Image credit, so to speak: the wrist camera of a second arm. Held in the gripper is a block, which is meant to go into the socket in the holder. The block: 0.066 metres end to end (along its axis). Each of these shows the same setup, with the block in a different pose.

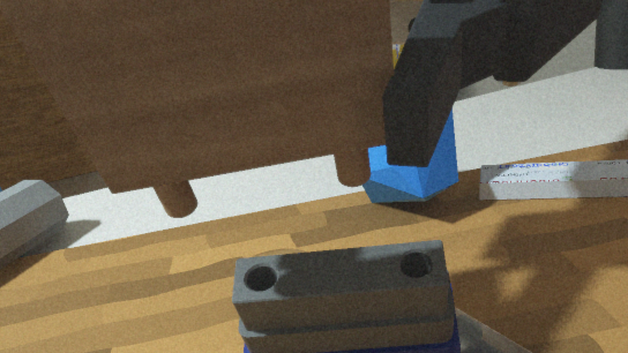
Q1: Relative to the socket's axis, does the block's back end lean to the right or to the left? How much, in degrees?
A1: 0°
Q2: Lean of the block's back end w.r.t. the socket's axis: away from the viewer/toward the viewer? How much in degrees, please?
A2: 3° away
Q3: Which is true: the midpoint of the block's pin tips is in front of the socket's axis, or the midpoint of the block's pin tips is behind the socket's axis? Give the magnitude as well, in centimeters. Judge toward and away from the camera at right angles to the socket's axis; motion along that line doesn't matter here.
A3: 0.8 cm behind
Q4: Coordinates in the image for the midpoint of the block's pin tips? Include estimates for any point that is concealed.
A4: (268, 193)

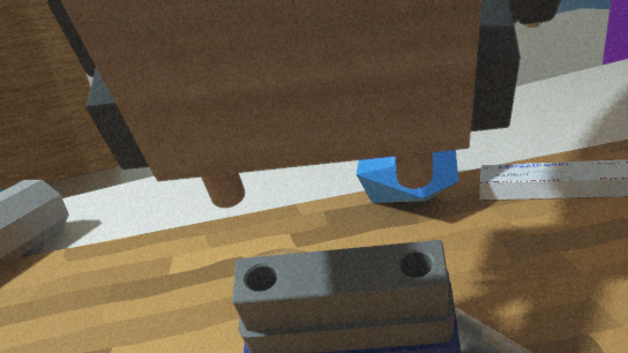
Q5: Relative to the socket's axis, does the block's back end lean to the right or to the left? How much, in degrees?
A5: 0°
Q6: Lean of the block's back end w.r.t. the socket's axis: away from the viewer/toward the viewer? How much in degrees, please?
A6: 0°
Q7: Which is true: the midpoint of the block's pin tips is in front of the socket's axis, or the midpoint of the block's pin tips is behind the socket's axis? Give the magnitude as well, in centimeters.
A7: 0.0 cm
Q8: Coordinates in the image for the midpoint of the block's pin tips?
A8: (320, 187)

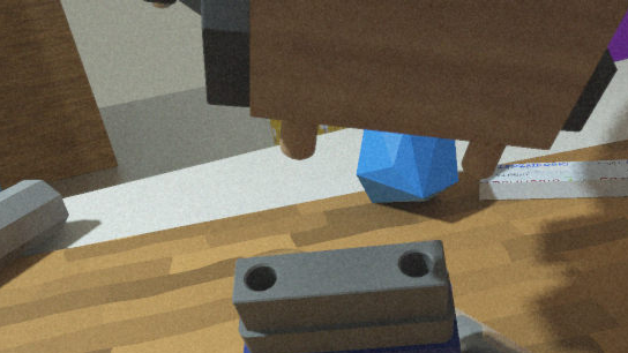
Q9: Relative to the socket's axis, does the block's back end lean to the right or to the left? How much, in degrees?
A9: 15° right
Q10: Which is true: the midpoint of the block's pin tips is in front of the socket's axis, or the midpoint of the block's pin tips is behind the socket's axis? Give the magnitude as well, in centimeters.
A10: 0.6 cm behind
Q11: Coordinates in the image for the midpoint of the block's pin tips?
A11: (389, 159)

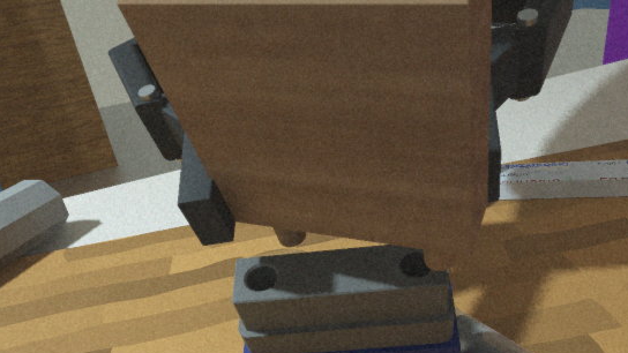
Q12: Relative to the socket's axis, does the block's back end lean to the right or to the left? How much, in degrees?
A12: 4° left
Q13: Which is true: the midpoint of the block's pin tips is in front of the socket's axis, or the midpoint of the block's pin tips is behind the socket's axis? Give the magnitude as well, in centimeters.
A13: 0.3 cm behind
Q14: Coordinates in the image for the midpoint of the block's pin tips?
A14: (363, 248)

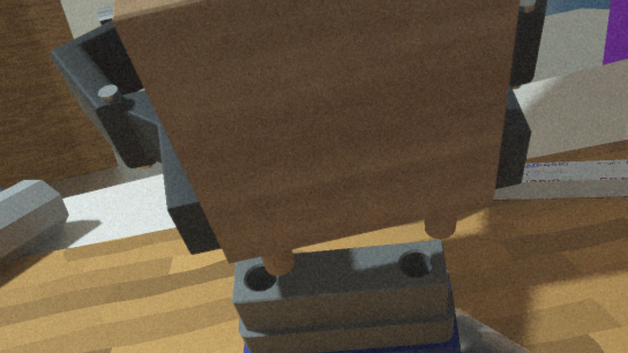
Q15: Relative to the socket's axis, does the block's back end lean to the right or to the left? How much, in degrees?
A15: 1° left
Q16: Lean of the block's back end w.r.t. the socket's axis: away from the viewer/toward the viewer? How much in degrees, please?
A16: 0°
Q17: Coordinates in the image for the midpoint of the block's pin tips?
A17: (360, 247)

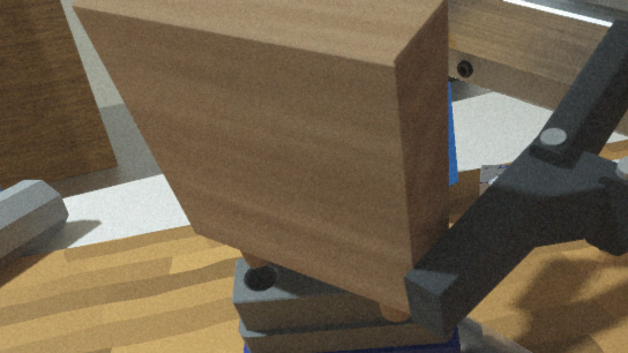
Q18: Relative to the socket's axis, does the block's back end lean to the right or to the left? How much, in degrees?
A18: 2° left
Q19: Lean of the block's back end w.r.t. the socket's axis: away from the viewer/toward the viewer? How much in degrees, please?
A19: 2° away
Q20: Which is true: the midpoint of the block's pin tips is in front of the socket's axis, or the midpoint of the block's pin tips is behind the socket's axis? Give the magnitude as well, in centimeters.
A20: 0.6 cm in front
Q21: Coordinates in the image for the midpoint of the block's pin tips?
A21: (324, 282)

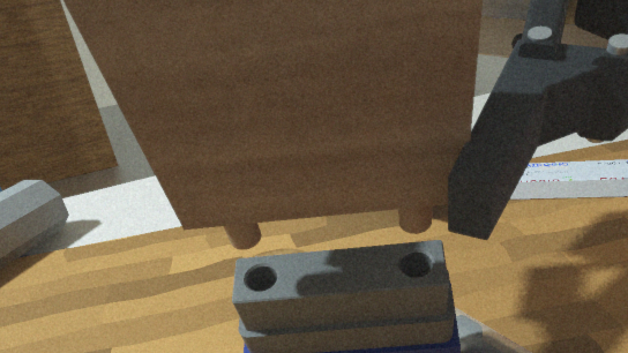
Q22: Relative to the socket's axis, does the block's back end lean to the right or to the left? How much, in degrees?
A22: 0°
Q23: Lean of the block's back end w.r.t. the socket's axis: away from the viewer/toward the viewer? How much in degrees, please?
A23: 0°
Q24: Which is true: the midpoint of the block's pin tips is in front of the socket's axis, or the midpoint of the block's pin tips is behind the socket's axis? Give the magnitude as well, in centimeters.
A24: 0.0 cm
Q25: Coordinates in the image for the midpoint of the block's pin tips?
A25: (329, 231)

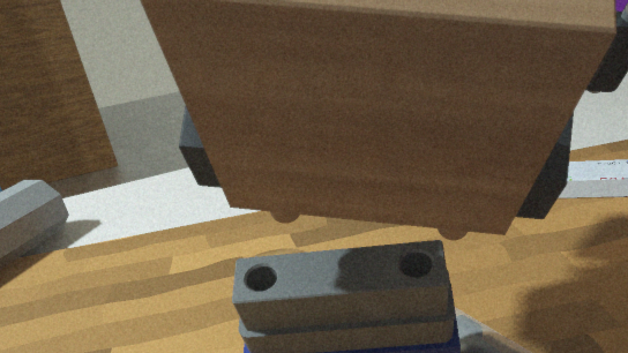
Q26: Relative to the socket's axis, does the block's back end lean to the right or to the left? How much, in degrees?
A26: 4° right
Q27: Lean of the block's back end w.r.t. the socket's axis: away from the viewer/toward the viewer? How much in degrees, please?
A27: 16° toward
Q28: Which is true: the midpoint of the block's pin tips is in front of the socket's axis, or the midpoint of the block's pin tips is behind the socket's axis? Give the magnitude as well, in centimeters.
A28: 0.3 cm behind
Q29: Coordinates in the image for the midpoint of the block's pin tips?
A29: (368, 218)
